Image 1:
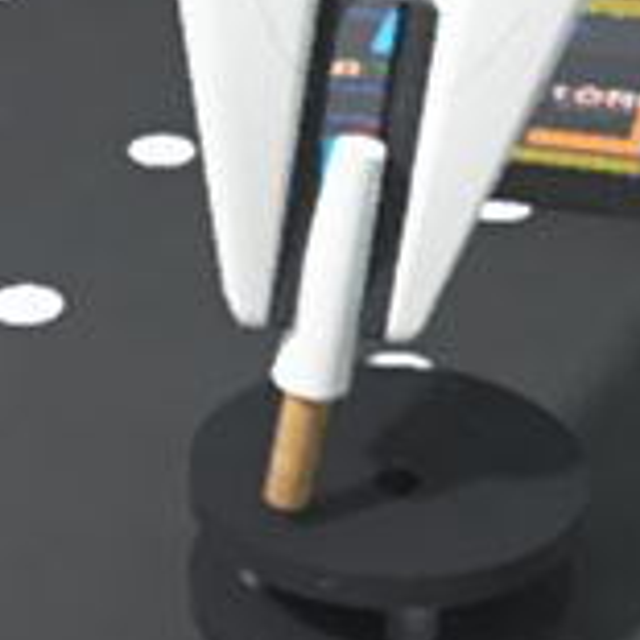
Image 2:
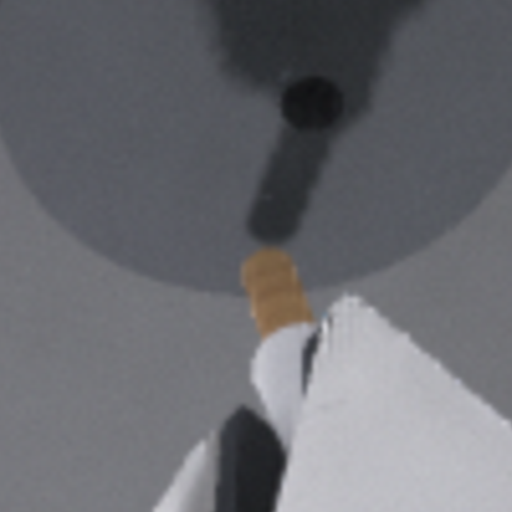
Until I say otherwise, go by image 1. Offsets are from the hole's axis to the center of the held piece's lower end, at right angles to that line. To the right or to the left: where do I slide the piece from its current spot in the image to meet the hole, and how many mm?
To the right, 10 mm
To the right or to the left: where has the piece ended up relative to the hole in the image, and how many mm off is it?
To the left, 10 mm
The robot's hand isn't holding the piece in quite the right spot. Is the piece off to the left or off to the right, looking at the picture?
It's off to the left.
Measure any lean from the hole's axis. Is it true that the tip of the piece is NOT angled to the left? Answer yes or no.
no
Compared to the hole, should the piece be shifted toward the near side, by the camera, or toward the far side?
Toward the far side, 8 mm.
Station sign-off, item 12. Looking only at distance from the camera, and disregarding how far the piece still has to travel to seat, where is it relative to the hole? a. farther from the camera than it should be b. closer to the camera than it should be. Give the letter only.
b
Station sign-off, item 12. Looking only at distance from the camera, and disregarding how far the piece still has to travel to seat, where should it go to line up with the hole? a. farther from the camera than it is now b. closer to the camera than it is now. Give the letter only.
a
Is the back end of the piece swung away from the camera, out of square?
Yes
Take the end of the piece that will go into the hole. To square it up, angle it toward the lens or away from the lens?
Away from the lens
